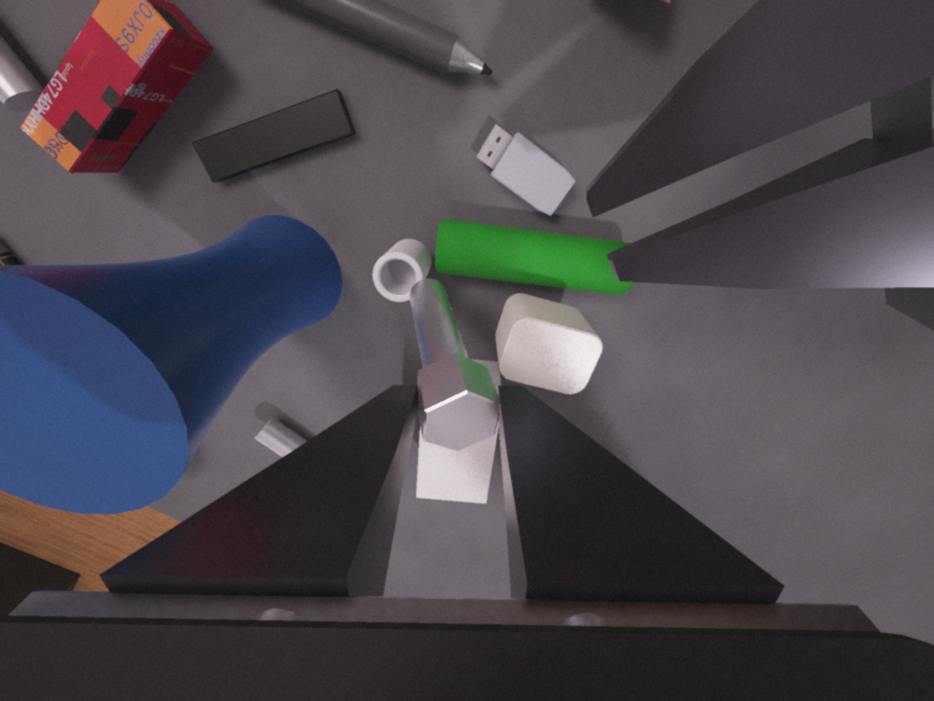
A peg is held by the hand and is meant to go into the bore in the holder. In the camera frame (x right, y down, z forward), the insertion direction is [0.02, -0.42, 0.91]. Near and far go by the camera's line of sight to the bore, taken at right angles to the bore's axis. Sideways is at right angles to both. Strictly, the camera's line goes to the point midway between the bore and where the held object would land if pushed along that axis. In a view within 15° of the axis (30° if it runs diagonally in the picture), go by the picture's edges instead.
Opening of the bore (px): (397, 278)
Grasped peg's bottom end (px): (427, 295)
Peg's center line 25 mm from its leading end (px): (437, 330)
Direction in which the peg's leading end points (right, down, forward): [-0.21, -0.60, 0.77]
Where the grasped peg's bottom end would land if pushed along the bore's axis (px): (429, 291)
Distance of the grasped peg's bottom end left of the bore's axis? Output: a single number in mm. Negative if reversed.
-13.6
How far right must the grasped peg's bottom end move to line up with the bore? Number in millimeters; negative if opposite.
-13.6
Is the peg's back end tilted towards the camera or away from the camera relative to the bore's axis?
Away
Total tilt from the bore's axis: 18.4°
